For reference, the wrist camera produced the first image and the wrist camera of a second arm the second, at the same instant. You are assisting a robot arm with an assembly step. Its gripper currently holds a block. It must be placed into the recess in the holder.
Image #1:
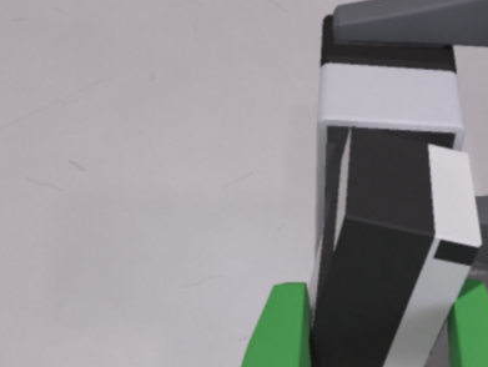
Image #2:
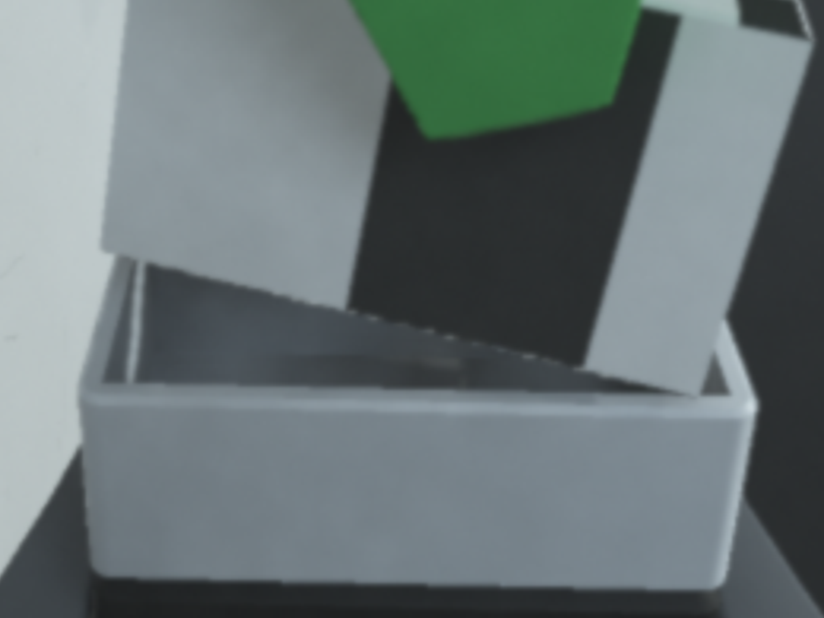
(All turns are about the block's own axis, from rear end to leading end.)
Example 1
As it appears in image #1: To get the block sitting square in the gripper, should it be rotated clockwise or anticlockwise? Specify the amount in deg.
16 degrees anticlockwise
